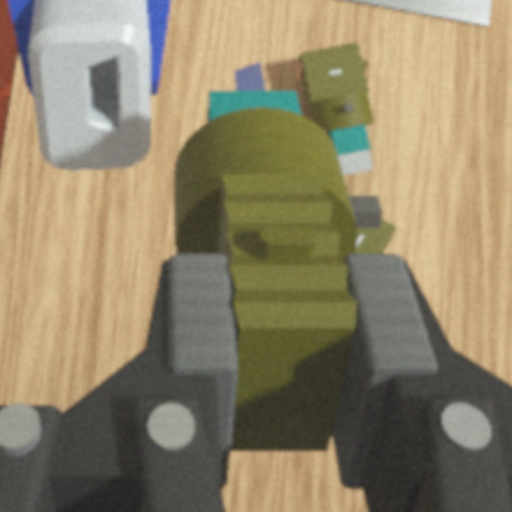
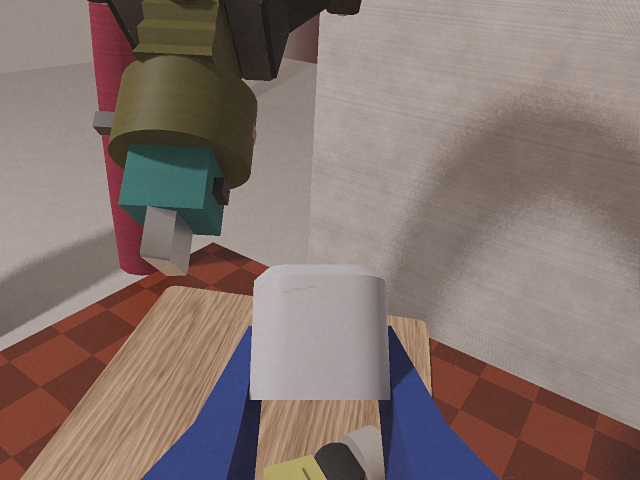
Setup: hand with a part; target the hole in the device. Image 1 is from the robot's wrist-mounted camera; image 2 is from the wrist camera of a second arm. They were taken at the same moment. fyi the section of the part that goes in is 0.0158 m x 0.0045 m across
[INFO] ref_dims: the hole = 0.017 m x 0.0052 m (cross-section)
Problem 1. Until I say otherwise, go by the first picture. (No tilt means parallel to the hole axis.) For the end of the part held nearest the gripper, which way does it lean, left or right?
left
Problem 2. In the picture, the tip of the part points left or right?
right
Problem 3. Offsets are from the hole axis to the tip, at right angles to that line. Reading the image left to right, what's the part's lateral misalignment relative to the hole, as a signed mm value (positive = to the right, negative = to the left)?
+25 mm
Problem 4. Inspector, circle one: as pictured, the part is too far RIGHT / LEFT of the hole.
Right
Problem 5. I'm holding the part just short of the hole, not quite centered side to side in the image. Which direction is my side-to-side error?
Rightward.
